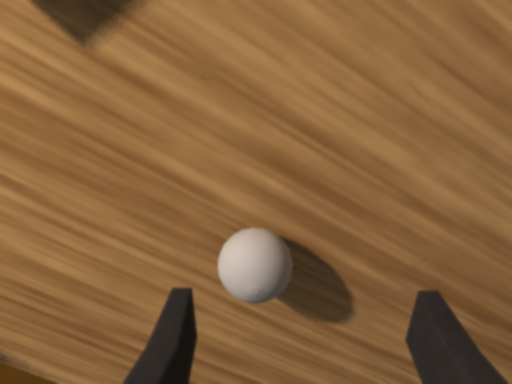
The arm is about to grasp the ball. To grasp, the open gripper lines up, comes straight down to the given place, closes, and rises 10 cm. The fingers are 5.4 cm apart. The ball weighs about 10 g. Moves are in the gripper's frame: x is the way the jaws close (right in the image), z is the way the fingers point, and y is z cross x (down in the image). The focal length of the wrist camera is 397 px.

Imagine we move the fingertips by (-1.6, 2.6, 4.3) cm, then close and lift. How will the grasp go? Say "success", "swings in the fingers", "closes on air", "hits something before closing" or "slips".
closes on air

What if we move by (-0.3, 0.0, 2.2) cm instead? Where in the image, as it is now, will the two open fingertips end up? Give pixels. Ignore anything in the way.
(195, 259) and (377, 260)
